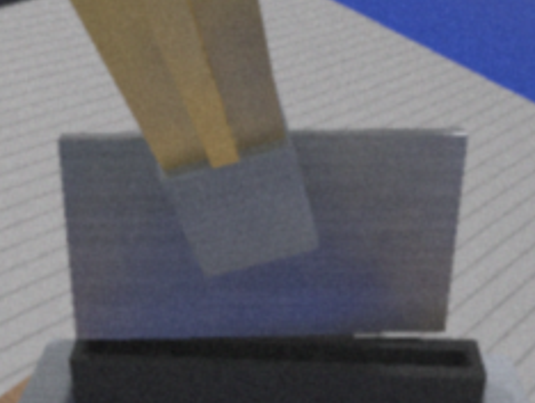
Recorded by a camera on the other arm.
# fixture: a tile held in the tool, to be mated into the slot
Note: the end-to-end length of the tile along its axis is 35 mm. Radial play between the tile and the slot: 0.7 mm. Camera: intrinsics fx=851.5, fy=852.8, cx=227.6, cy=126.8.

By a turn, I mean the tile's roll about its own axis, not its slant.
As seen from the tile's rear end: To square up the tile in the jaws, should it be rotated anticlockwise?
yes

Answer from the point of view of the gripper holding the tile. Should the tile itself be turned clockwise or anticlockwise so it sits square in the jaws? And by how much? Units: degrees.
anticlockwise, 8°

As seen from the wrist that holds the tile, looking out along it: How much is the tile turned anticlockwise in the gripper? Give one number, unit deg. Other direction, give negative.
-8
